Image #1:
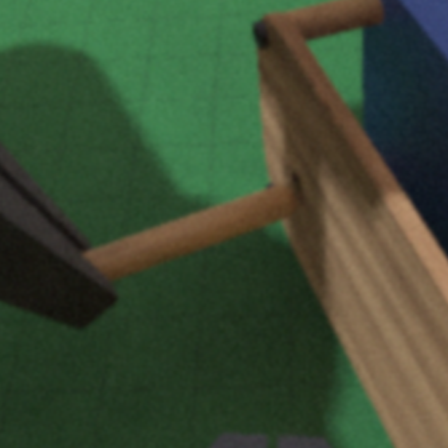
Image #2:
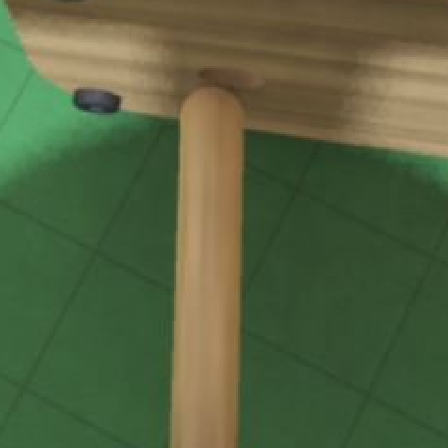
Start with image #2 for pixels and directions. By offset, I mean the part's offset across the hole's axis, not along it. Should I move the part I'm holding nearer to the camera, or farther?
I should move it nearer.

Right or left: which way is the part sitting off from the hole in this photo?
left

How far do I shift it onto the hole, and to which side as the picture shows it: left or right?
1.4 mm to the right

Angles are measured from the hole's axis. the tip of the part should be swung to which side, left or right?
right

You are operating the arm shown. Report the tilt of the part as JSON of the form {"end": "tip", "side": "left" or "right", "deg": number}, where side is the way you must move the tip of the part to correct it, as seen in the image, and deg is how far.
{"end": "tip", "side": "right", "deg": 6.6}

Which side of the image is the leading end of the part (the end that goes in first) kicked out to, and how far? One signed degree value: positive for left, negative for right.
6.6°
